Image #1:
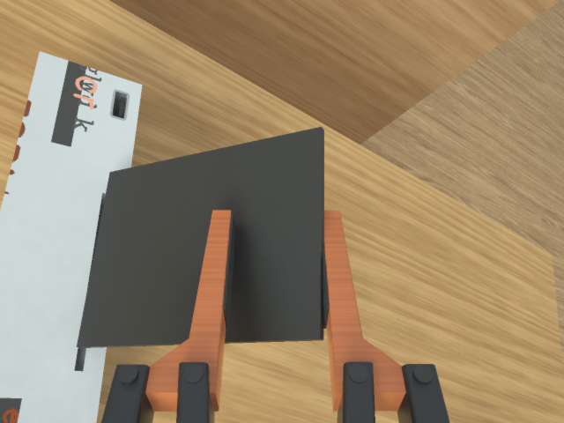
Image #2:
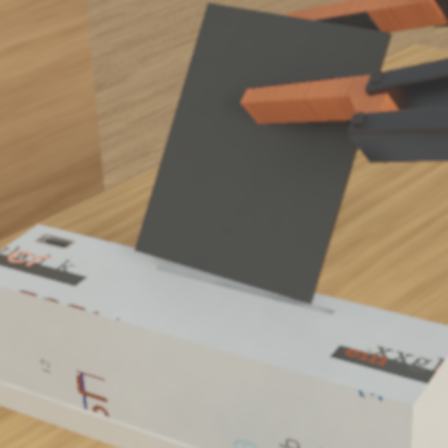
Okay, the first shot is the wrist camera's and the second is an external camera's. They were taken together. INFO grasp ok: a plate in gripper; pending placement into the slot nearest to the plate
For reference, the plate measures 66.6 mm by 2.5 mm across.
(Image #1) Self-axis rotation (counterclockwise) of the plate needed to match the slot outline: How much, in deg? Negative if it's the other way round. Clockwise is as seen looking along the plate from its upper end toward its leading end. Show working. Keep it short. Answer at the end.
Across its leading end, its midline runs from (78, 346) to (111, 174)
Matched to the slot, that would run from (79, 346) to (110, 173)
So it's rolled about 1° clockwise
Answer: 1
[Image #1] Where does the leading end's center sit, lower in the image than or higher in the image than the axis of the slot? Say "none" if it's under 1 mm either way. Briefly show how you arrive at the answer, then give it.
Leading end at (96, 254), slot at (93, 275)
Gap along the axis ≈ 3.0 mm
Pushed straight in, it lands at (94, 256)
Its miss has a component of 19.0 px toward the top of the picture
Scale that way ≈ 2.63 px/mm
Offset = 19.0 / 2.63 = 7.2 mm
Answer: Higher
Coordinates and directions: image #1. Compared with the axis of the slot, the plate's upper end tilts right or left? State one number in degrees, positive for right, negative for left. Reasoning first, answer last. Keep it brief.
Leading end at (96, 254)
50 mm back along its center line: (212, 239)
If it were straight, that would be at (134, 205)
The difference has a component of 89.8 px right
At about 3.18 px/mm, that's 89.8 / 3.18 = 28.2 mm
Its upper end leans asin(28.2 / 50) = 34° that way, so its leading end points left
Answer: 34
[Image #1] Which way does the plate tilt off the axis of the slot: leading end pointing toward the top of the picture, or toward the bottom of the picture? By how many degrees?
2° up
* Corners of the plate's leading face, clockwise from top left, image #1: (109, 172), (113, 175), (81, 347), (76, 346)
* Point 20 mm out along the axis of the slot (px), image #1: (106, 260)
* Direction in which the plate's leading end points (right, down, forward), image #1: [-0.91, 0.13, 0.40]
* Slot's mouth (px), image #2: (239, 288)
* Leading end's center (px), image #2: (219, 276)
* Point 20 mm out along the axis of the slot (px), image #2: (237, 234)
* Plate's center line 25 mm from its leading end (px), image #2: (240, 203)
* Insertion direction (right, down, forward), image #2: [0.07, 0.88, 0.48]
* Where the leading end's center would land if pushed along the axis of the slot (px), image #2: (219, 284)
